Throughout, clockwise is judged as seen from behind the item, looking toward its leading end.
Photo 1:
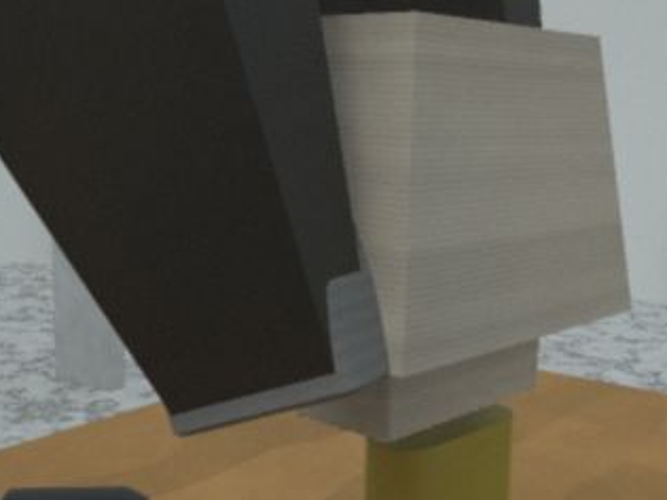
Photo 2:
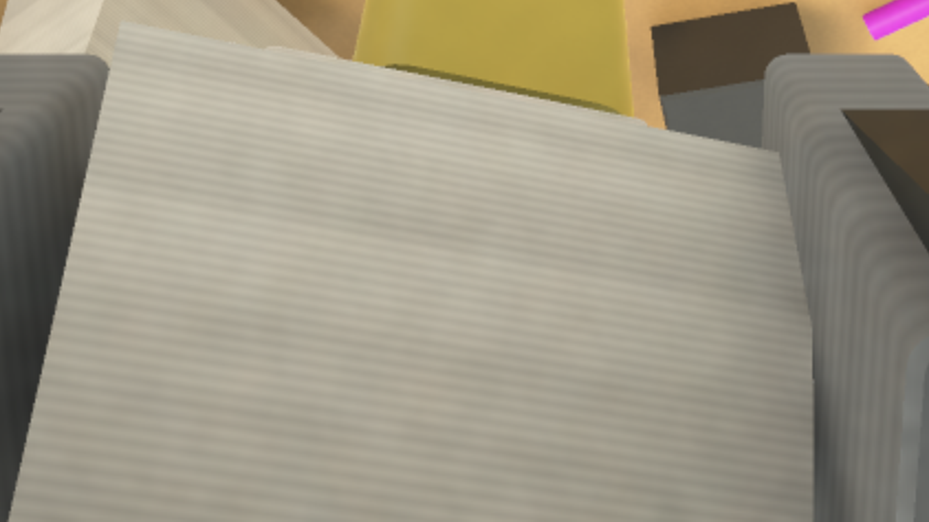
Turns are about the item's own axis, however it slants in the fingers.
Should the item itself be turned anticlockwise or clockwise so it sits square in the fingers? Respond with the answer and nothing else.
anticlockwise

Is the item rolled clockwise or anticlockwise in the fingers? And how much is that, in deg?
15.0 degrees clockwise
